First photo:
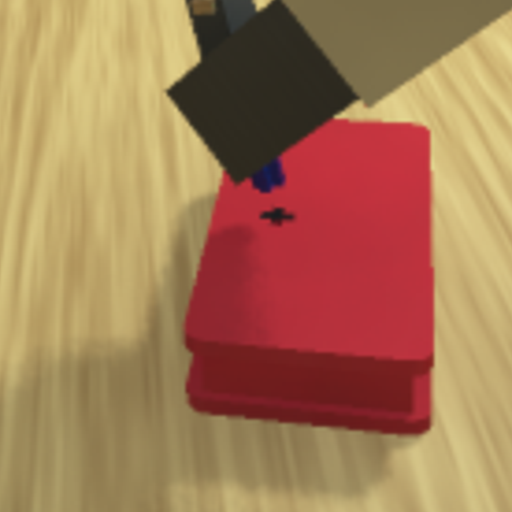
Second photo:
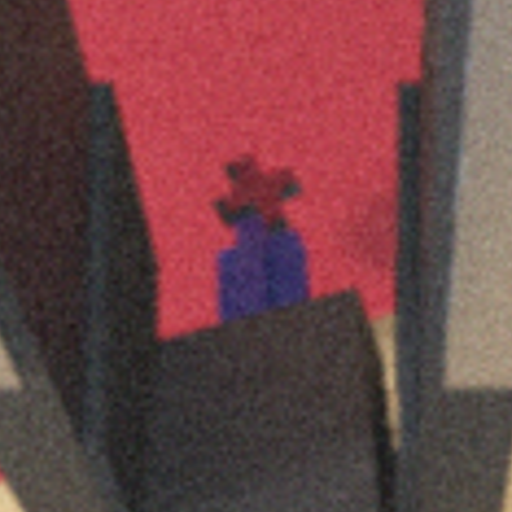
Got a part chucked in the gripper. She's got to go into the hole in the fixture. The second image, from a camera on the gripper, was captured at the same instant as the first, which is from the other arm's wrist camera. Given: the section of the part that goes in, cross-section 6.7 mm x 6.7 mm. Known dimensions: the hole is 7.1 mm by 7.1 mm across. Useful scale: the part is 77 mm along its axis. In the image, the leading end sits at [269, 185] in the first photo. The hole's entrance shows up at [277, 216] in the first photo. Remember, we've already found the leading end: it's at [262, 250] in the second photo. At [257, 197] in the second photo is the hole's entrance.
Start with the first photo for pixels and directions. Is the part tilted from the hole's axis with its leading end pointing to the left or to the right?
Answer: right

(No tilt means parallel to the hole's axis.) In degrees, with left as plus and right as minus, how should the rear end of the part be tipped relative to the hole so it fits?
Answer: -12°

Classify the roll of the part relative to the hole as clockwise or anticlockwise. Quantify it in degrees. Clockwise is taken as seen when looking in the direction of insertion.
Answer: clockwise, 10 degrees

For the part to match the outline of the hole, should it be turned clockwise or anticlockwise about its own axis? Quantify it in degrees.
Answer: anticlockwise, 10 degrees

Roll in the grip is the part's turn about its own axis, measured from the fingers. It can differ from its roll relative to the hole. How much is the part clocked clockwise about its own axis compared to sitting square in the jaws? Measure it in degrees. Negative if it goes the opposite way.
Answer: -16

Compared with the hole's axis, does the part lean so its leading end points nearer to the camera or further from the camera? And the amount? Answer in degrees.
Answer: nearer, 2 degrees

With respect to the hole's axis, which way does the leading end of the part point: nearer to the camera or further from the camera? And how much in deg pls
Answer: nearer, 2 degrees
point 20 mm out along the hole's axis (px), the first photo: [276, 131]
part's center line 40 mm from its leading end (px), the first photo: [223, 11]
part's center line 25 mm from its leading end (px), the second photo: [272, 460]
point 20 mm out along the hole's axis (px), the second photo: [238, 306]
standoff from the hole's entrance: 7.4 mm
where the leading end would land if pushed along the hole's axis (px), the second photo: [268, 211]
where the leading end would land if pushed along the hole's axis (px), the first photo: [270, 216]
